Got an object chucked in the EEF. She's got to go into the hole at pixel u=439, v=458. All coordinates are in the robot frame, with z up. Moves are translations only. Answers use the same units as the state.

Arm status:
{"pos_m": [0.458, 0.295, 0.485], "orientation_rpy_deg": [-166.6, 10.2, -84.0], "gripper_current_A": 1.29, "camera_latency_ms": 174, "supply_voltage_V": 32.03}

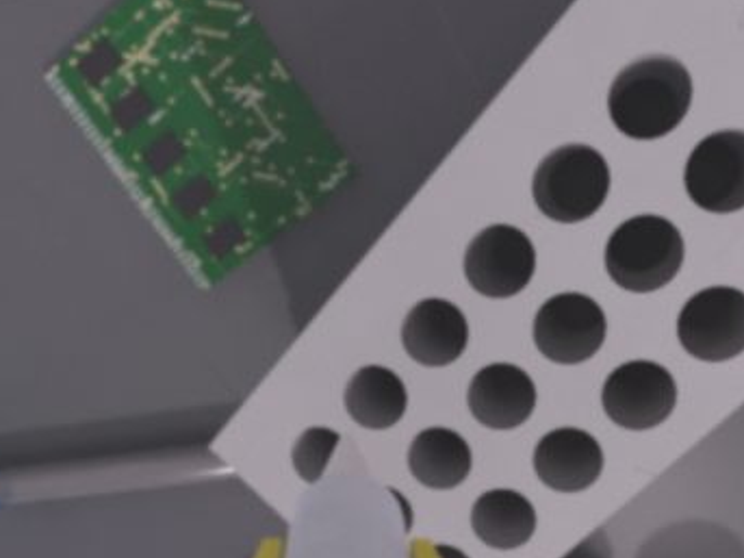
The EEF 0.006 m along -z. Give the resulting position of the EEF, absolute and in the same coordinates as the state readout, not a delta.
[0.458, 0.295, 0.479]
